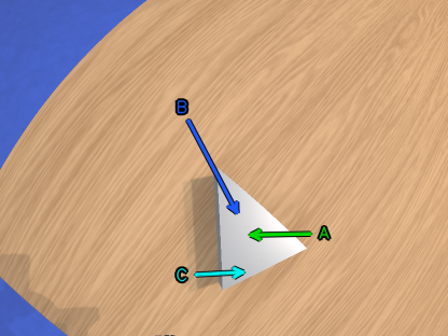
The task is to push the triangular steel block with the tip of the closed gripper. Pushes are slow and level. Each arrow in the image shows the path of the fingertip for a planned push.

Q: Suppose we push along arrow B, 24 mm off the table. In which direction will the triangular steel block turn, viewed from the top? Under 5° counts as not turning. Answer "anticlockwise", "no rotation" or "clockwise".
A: no rotation
